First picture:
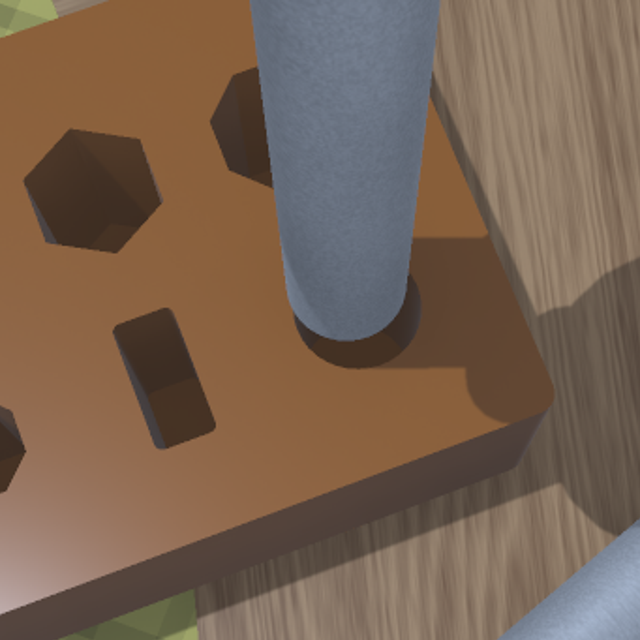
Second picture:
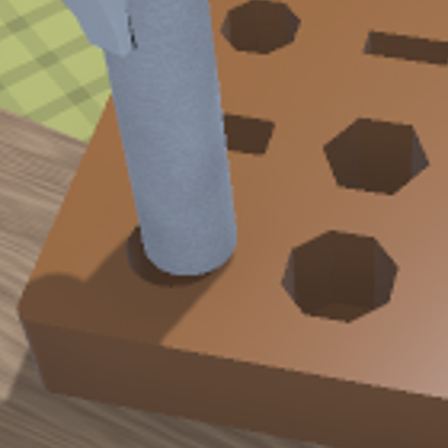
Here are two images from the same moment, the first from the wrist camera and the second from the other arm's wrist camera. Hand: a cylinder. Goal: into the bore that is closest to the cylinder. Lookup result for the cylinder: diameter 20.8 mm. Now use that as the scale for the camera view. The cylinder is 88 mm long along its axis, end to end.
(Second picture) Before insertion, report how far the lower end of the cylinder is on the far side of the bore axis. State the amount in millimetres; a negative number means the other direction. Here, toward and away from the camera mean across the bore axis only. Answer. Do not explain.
-1
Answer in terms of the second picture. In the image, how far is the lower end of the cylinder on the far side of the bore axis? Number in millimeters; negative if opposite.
-1
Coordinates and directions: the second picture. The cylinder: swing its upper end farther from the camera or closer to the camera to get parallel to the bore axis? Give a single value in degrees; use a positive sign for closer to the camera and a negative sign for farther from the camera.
0
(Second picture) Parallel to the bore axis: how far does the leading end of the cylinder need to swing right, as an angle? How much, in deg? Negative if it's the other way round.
0
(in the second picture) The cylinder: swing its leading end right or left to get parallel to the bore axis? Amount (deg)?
0 deg
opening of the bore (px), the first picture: (357,307)
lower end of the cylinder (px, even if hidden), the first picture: (346,288)
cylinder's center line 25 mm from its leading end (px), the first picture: (345,191)
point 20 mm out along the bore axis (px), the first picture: (358,236)
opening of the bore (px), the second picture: (176,247)
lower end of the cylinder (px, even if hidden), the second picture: (191,242)
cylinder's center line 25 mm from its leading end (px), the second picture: (178,165)
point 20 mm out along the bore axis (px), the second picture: (165,186)
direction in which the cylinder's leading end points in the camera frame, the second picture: [0.03, 0.53, 0.85]
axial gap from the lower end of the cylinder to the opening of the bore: 1 mm
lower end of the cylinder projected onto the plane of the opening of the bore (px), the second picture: (191,246)
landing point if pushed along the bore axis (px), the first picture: (346,292)
